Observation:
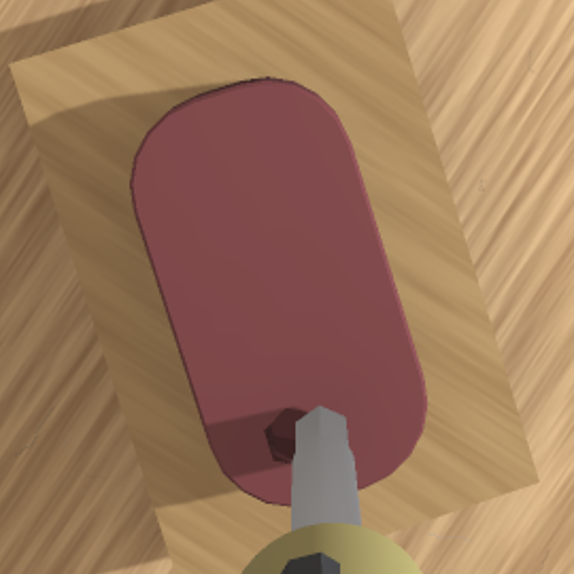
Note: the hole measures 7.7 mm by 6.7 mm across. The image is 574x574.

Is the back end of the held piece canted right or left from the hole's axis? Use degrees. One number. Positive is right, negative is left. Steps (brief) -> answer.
Tip at (321, 432)
30 mm back along its center line: (327, 549)
If it were straight, that would be at (333, 544)
The difference has a component of 6.0 px left
At about 10.48 px/mm, that's 6.0 / 10.48 = 0.6 mm
Its back end leans asin(0.6 / 30) = 1° that way, so its tip points right
Answer: -1
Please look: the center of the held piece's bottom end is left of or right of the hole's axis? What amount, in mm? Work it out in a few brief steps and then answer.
Tip at (321, 432), hole at (294, 437)
Gap along the axis ≈ 1.2 mm
Pushed straight in, it lands at (321, 429)
Its miss has a component of 27.1 px right
Scale that way ≈ 8.18 px/mm
Offset = 27.1 / 8.18 = 3.3 mm
Answer: 3.3 mm right
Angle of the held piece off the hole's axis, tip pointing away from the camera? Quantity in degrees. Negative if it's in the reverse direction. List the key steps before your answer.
If it were straight, the held piece would be seen about 20° from end-on
It's seen about 21° from end-on
Its back end leans 21 - 20 = 1° farther from the camera, so its tip points closer to the camera
Answer: -1
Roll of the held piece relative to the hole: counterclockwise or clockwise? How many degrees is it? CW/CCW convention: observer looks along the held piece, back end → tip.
12° clockwise
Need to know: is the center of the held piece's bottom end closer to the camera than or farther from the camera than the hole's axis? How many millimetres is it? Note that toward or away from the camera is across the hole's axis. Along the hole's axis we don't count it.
0.7 mm closer
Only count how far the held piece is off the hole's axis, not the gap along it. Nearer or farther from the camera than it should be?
nearer
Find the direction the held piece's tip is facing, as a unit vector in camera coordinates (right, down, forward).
[-0.06, -0.05, 1.00]
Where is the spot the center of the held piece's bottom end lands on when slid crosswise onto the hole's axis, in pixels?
(295, 440)
